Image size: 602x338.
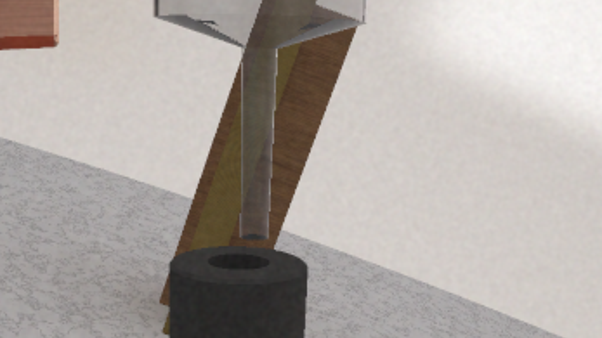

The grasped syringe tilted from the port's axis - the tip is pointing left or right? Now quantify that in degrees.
0°
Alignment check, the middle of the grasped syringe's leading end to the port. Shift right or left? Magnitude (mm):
1.6 mm left
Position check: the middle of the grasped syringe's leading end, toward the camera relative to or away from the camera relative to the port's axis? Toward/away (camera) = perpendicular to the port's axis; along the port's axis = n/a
toward
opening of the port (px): [238, 261]
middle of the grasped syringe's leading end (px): [254, 237]
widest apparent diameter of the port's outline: 63 px
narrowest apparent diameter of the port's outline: 16 px
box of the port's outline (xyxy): [207, 253, 270, 269]
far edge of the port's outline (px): [239, 253]
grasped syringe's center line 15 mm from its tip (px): [258, 93]
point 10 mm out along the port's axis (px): [240, 171]
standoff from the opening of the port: 3.6 mm
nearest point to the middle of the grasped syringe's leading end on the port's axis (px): [239, 229]
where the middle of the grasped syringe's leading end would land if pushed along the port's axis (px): [253, 270]
